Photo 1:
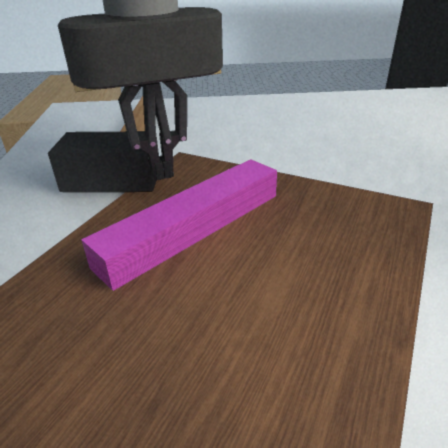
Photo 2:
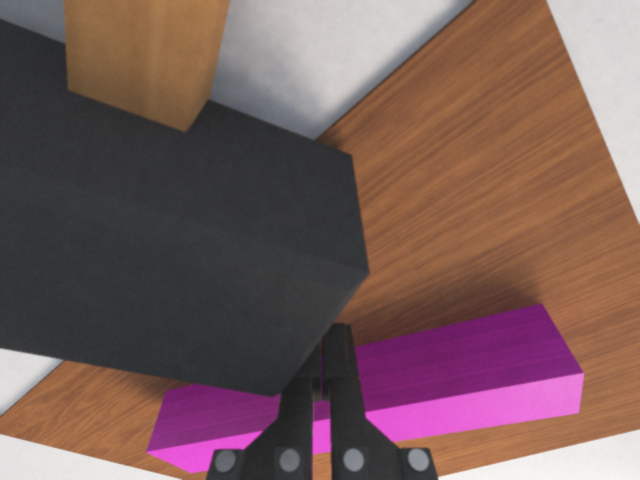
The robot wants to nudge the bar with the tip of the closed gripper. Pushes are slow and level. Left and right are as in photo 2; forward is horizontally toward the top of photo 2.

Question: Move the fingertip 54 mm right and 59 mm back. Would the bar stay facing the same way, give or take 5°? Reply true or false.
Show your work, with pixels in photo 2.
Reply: The push goes from [320, 336] to [441, 410].
In photo 2, it goes mostly right.
The center of mass is at [341, 400]. Projected to the push's height, it's at [342, 419].
The push's line passes above the center of mass.
Pushing right, above the center of mass, turns it clockwise.
Answer: false

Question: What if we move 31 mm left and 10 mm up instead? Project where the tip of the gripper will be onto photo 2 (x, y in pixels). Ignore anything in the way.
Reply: [223, 363]
